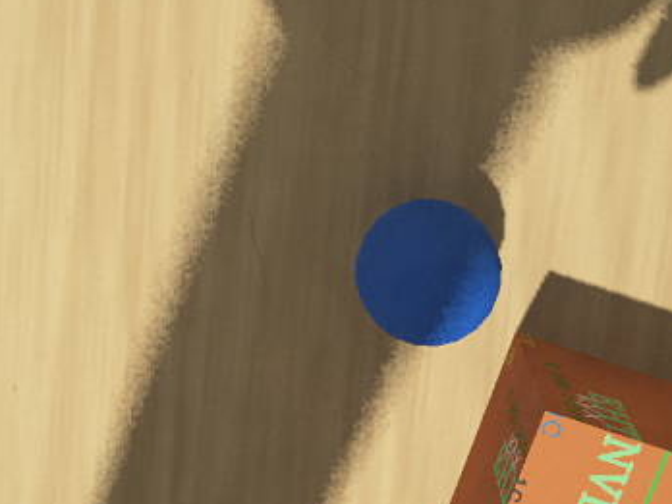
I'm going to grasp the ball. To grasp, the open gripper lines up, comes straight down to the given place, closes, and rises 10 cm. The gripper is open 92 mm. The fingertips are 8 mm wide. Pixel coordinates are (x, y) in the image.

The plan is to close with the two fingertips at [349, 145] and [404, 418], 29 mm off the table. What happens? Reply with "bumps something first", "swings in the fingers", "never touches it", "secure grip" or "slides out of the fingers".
slides out of the fingers
